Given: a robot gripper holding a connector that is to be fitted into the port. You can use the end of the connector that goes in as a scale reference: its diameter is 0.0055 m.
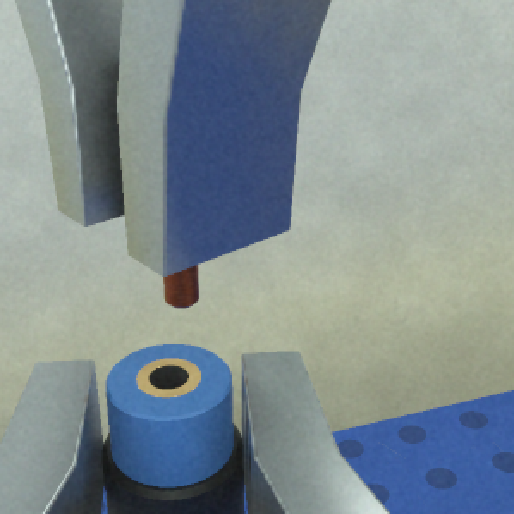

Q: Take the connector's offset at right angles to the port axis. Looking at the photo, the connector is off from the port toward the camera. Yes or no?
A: No
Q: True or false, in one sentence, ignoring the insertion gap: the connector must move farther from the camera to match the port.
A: False, it must not move farther from the camera.
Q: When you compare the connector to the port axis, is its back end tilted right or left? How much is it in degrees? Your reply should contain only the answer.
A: 0.0°
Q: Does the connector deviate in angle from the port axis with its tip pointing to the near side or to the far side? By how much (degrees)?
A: 0.0°
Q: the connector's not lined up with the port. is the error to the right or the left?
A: to the right
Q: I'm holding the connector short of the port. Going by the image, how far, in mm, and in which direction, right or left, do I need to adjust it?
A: 2.7 mm, left
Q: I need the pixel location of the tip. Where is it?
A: (182,302)
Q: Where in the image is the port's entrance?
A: (168,377)
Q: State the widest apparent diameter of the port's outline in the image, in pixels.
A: 40 px
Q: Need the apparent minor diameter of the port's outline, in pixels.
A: 24 px
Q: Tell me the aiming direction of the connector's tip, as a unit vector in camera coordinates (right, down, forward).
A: [0.03, 0.93, 0.36]
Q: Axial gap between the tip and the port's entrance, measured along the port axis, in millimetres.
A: 7.5 mm
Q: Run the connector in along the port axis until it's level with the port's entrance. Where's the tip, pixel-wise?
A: (184,343)
